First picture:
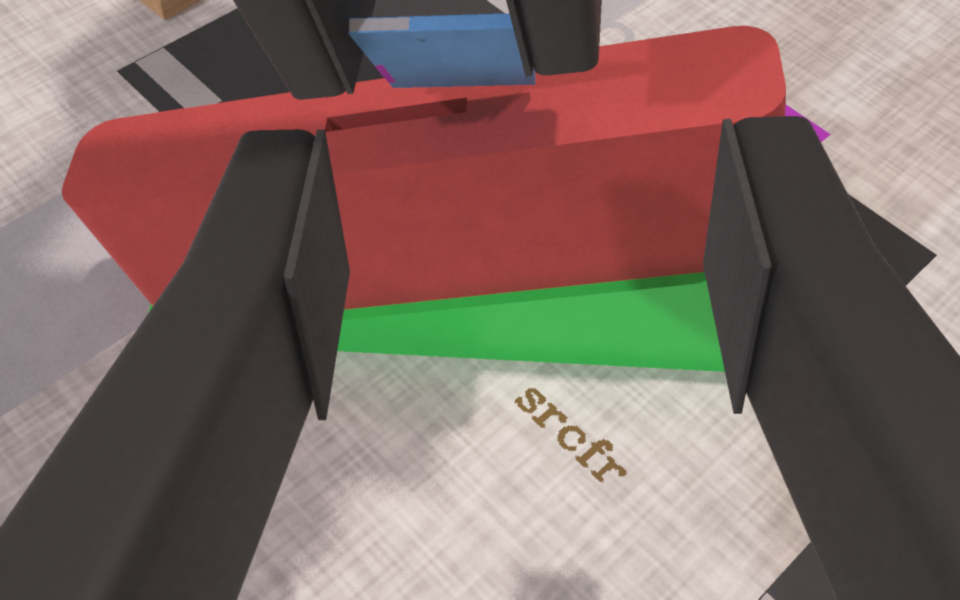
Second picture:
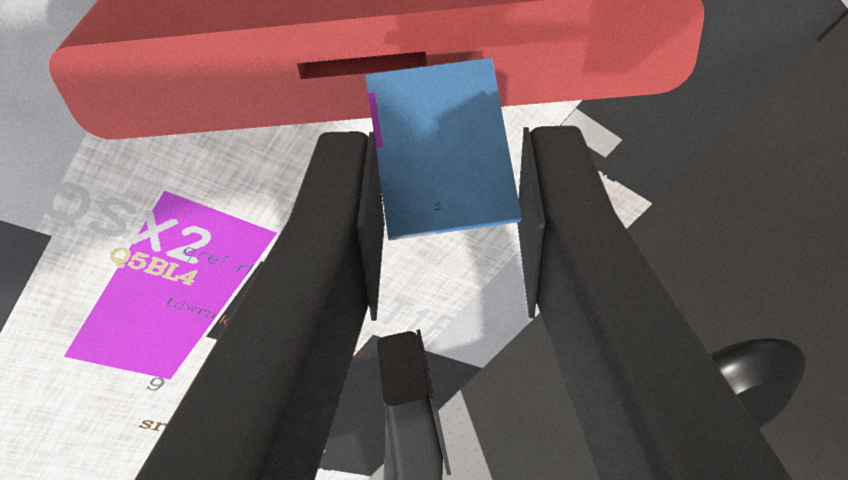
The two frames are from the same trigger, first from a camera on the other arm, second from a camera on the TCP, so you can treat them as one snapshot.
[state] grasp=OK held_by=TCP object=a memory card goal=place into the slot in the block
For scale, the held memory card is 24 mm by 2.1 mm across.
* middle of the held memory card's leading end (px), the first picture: (463, 80)
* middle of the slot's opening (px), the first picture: (395, 114)
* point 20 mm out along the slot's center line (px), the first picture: (358, 25)
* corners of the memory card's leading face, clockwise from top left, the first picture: (393, 76), (535, 72), (535, 85), (393, 88)
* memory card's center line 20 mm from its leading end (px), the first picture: (446, 47)
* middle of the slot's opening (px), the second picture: (362, 65)
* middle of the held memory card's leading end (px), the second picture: (428, 68)
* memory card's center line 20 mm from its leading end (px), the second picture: (444, 167)
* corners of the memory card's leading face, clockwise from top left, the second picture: (365, 73), (491, 56), (490, 62), (366, 79)
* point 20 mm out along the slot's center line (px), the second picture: (352, 123)
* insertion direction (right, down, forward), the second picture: [0.01, -0.69, 0.72]
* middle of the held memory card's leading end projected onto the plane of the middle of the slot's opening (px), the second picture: (429, 55)
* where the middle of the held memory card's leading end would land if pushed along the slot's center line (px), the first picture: (470, 100)
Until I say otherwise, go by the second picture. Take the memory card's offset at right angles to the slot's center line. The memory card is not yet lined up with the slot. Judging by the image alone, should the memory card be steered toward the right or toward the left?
Toward the left
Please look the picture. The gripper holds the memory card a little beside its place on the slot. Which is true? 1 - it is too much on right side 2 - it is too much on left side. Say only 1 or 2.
1
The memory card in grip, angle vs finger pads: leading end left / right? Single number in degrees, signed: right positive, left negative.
-8
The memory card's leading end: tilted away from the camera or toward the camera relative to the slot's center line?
toward
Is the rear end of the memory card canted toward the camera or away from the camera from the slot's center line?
away
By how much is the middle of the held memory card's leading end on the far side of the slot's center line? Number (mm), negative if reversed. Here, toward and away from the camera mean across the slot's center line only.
-3.7
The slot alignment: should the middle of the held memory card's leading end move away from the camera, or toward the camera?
away
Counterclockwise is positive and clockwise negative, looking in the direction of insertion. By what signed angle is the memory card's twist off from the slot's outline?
-4°
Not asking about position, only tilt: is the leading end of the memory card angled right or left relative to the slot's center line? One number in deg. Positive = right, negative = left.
-12
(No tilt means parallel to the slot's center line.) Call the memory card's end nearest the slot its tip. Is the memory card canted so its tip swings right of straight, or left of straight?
Left
